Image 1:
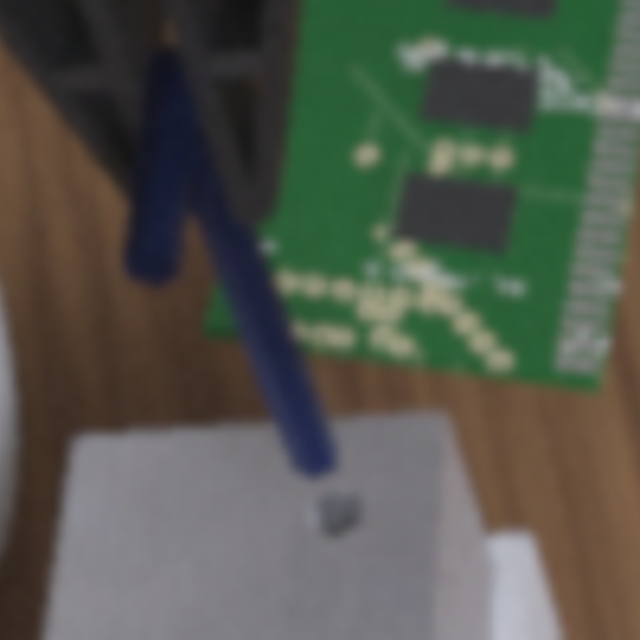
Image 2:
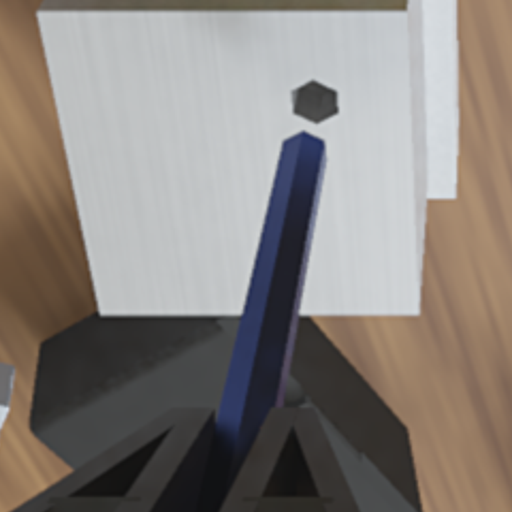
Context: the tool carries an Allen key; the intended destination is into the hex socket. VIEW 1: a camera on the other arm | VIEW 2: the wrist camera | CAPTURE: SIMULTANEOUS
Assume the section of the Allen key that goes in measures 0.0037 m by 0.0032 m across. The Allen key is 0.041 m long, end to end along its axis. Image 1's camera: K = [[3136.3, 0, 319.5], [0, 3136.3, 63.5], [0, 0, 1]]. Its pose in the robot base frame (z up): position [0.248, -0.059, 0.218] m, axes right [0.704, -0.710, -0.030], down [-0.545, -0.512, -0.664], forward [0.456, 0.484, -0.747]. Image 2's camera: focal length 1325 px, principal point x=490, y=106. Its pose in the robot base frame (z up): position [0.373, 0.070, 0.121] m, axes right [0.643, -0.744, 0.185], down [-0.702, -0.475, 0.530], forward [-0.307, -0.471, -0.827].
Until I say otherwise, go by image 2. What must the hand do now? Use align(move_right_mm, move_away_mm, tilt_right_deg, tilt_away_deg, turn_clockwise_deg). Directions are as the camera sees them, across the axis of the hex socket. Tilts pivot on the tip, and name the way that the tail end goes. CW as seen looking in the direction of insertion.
align(0.0, 0.0, 0, 0, 0)
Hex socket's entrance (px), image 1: x=336, y=512
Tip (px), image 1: x=316, y=461
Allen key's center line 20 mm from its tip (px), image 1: x=250, y=284
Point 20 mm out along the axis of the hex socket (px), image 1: x=272, y=343
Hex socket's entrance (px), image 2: x=315, y=102
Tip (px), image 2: x=305, y=148
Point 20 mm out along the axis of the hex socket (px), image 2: x=280, y=266
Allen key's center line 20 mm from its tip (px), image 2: x=267, y=333
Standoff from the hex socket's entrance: 6.4 mm
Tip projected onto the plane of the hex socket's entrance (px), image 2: x=315, y=102
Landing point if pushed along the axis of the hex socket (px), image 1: x=336, y=512
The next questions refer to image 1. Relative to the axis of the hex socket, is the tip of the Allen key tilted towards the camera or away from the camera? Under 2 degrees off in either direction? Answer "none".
none
